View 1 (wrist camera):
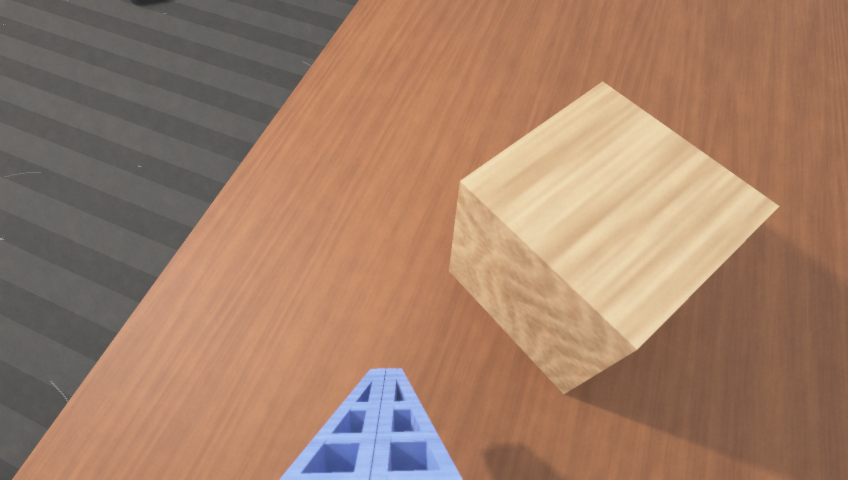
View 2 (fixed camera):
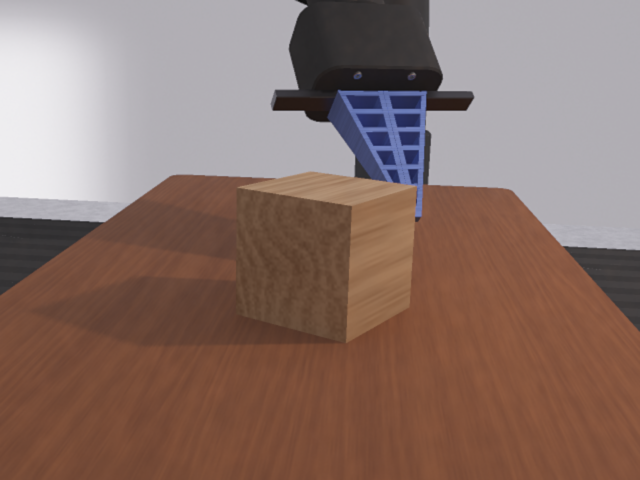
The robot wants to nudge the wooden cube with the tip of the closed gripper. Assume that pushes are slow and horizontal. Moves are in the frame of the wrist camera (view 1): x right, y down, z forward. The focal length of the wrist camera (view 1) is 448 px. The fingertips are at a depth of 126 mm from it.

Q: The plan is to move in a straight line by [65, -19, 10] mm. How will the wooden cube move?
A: It slides, and turns counterclockwise by about 25° (seen from above).

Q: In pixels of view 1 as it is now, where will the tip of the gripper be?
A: [601, 304]

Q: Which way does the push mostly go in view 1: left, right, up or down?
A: right

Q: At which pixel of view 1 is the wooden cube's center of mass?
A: [582, 244]

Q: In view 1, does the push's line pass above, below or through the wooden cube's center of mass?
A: Below it

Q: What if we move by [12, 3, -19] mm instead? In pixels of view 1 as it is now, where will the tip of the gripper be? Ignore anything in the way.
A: [429, 414]

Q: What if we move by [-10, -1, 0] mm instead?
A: [352, 373]

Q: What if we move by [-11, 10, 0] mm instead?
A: [348, 411]
